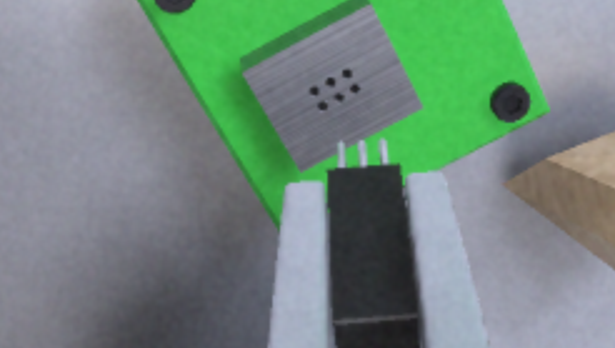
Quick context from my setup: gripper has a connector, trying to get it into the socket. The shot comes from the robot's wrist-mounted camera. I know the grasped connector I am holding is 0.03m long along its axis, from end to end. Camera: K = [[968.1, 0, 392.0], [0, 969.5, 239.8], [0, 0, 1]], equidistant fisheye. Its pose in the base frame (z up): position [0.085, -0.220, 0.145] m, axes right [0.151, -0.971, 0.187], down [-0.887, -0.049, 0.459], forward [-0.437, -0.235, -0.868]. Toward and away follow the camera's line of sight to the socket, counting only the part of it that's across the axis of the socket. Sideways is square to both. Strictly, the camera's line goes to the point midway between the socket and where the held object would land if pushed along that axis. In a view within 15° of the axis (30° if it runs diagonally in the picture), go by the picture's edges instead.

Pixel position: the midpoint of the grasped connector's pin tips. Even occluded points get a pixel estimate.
[362, 151]

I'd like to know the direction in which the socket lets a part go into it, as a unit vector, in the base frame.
[0.00, 0.00, -1.00]

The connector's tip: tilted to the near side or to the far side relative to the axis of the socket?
Near side

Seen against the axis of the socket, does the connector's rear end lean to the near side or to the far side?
Far side

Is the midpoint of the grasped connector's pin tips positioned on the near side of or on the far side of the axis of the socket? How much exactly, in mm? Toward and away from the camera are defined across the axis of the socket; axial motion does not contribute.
Far side, 2.7 mm

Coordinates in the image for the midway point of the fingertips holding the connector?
[369, 247]

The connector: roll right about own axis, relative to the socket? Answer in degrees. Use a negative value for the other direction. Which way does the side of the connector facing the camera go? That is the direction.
21

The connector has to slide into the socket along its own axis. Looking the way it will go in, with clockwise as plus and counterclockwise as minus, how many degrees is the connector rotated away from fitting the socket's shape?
+21°

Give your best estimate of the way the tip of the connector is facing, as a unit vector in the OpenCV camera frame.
[-0.07, -0.71, 0.70]

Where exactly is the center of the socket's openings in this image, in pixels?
[334, 90]

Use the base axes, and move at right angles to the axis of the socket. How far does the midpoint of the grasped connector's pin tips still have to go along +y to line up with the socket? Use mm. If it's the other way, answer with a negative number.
1.5

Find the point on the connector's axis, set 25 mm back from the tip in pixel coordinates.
[374, 303]

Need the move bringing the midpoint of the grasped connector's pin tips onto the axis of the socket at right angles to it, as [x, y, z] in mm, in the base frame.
[2.3, 1.5, 0.0]

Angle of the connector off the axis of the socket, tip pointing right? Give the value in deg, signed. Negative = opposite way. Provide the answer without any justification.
12

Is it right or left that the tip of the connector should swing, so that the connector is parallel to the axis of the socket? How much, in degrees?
Left, 12°

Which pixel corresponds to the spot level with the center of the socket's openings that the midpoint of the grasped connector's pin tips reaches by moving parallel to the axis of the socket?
[343, 106]

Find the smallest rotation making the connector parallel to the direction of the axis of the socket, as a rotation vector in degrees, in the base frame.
[4, 18, 0]

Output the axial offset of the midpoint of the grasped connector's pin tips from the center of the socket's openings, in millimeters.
16.5 mm
